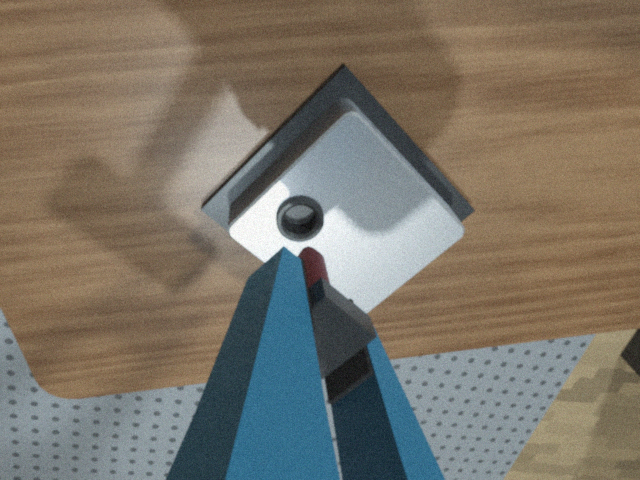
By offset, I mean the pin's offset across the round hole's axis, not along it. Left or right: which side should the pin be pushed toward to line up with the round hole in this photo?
left
